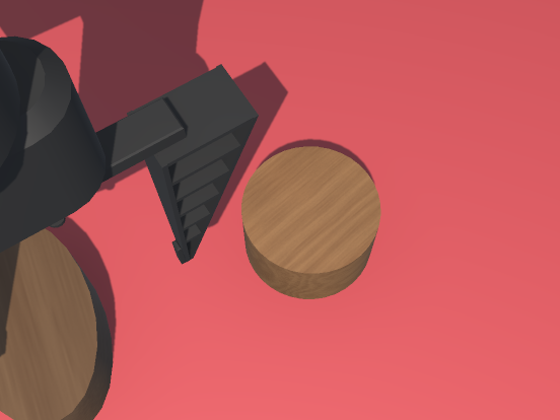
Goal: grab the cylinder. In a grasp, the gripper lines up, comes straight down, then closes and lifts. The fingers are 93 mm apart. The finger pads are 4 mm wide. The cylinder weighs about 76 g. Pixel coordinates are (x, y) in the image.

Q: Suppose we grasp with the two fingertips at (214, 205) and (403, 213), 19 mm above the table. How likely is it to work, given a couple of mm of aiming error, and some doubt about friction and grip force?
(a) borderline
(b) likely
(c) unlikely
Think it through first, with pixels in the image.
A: Way in: clear.
The fingers overlap it by 19 mm from their tips.
Width at the pads: 63 mm
Once gripped, the pads press on it about 10° from head-on.
Weight: about 76 g
Center of mass: (309, 223), 8 mm horizontally from the middle of where it's gripped
The pads can hold that.
Answer: b
